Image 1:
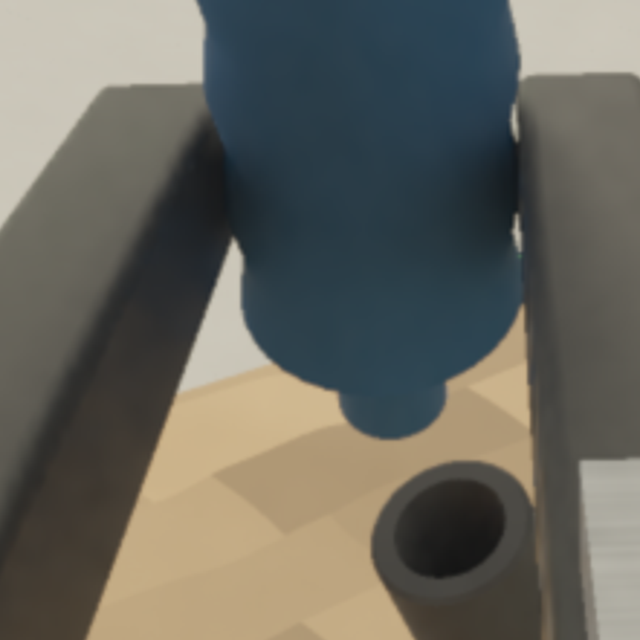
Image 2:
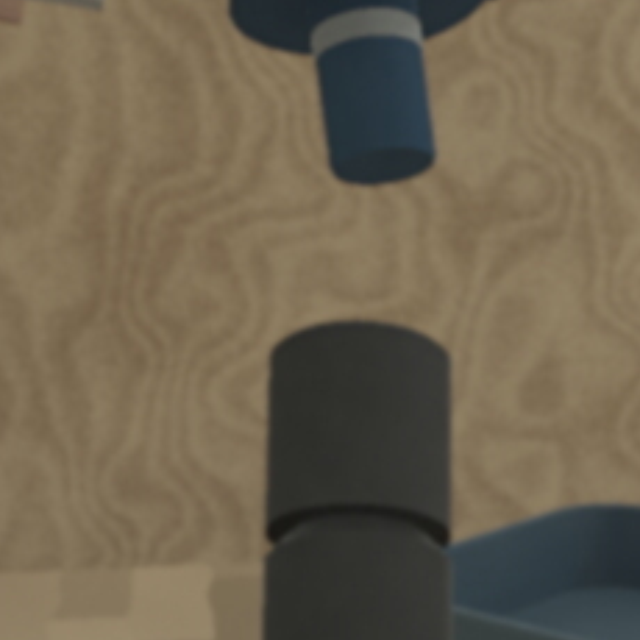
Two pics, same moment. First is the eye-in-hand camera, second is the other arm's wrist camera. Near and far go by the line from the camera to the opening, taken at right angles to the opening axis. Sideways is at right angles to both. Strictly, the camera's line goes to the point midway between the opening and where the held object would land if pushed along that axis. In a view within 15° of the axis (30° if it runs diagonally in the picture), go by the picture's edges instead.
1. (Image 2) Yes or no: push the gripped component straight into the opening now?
No. Tilt the gripped component's tail end 8 deg to the right and 11 deg further from the camera, pivoting on its leading end. Shift the gripped component 1 mm to the left and 1 mm further from the camera. Then guide it straight in.
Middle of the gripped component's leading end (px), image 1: (393, 399)
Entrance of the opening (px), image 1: (449, 527)
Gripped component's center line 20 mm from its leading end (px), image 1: (373, 186)
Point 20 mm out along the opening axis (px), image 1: (364, 356)
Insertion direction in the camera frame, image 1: [0.23, 0.68, 0.70]
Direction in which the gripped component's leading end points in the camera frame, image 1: [0.00, 0.72, 0.70]
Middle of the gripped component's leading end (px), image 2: (383, 167)
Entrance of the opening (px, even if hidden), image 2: (360, 358)
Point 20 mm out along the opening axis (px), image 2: (364, 83)
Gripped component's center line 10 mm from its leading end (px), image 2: (363, 18)
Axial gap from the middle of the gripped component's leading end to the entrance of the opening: 13 mm
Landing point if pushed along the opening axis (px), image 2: (381, 352)
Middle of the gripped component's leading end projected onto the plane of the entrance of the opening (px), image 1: (446, 508)
